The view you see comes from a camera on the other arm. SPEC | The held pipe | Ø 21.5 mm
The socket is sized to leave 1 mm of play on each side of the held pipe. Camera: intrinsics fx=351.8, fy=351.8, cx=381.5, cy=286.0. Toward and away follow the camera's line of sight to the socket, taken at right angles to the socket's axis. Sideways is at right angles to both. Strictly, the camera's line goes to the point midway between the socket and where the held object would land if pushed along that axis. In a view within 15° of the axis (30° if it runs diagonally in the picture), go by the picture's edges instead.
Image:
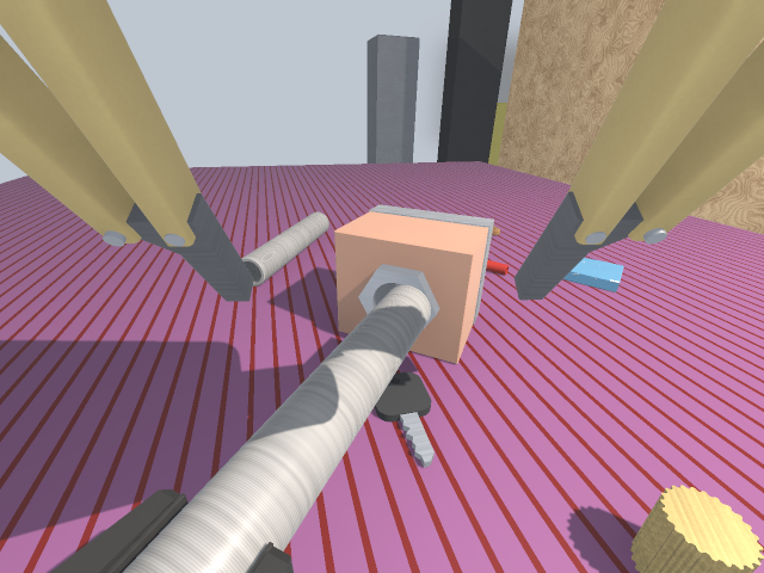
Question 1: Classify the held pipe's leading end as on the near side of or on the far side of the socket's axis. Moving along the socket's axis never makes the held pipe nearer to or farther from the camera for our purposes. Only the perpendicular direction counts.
Near side
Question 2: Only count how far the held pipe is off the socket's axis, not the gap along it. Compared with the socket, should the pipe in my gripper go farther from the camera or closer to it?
It should go farther from the camera.
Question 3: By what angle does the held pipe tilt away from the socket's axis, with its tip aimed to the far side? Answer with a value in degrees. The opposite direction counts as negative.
0
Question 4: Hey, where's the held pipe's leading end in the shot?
(407, 307)
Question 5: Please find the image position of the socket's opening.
(395, 305)
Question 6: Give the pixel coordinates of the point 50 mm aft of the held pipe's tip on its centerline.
(354, 375)
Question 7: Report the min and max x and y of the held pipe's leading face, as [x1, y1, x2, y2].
[385, 285, 431, 328]
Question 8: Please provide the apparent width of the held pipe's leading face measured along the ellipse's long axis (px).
48 px
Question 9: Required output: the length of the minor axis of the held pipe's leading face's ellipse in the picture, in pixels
39 px
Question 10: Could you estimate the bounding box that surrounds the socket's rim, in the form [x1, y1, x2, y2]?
[373, 282, 419, 327]
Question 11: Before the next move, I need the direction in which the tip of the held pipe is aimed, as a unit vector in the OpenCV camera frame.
[0.41, -0.40, 0.82]
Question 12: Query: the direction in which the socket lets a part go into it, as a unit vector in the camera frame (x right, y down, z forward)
[0.40, -0.41, 0.82]
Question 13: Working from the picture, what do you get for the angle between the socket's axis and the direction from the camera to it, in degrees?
36 degrees
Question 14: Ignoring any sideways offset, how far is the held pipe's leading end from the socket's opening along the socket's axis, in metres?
0.0054 m
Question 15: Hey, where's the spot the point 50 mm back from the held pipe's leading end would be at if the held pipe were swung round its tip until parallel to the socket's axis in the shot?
(355, 376)
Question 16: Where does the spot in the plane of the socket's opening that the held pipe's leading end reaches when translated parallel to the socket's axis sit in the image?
(411, 301)
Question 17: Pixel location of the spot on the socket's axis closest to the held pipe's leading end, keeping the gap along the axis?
(391, 311)
